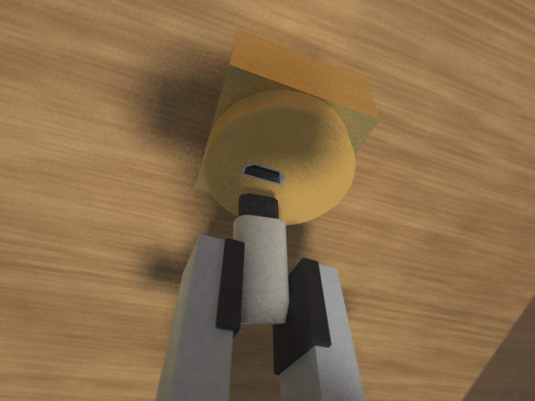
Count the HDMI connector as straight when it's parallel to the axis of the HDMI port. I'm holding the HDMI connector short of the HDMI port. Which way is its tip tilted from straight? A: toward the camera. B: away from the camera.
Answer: A
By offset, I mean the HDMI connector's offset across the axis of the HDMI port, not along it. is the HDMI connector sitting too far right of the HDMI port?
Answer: no
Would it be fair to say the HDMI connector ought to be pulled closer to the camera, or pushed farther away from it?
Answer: pulled
